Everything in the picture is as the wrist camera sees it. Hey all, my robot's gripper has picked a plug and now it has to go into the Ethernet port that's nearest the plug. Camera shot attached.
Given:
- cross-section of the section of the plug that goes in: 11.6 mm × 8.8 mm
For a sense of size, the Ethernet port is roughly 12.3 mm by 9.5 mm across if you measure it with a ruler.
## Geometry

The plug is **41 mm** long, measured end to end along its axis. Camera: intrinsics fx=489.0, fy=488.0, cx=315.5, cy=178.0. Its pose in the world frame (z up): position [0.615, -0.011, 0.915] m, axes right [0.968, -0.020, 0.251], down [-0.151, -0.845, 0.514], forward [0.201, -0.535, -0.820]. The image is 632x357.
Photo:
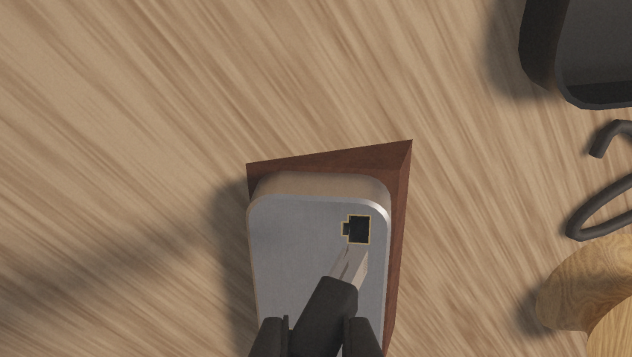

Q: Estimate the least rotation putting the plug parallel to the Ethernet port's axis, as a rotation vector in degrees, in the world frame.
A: [-8, 19, -3]
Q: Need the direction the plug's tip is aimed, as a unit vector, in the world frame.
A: [0.64, 0.15, -0.76]
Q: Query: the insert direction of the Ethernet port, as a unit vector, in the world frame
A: [0.36, 0.00, -0.93]
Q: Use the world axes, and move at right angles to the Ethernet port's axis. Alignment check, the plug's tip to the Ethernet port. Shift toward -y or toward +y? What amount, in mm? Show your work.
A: Move to the right ≈ -0.5 mm, along [0.93, -0.03, 0.36]
Move away from the viewer ≈ 2.5 mm, along [-0.02, -1.00, -0.01]
y: -0.5 × -0.03 + 2.5 × -1.0 = -2.5 mm
Final answer: -y, 2.5 mm
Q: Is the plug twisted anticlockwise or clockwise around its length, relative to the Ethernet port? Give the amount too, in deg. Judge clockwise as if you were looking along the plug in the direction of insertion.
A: Clockwise, 1°
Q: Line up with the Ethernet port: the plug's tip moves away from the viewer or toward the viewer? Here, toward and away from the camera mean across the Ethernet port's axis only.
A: Away
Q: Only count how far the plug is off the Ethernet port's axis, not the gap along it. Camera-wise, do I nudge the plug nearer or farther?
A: farther
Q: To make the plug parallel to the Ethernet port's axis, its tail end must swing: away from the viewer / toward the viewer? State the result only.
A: Toward
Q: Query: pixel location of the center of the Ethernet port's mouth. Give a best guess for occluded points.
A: (358,229)
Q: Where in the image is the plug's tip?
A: (358,257)
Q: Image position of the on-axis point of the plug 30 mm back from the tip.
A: (319,333)
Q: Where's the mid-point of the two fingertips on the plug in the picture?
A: (315,334)
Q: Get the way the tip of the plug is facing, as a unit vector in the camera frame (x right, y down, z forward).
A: [0.42, -0.61, 0.67]
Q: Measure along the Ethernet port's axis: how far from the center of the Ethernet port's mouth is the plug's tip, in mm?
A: 17.8 mm
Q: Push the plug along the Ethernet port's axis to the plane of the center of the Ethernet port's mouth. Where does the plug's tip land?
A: (360,224)
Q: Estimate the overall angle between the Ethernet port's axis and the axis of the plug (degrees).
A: 21°
